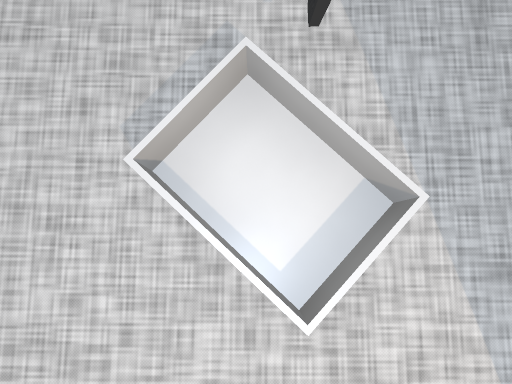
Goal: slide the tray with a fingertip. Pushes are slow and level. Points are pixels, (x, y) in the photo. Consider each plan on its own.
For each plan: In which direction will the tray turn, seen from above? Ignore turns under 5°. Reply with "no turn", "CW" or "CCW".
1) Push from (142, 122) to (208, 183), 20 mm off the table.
CCW
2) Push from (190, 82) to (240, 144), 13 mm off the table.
no turn
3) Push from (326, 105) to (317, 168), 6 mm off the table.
CW
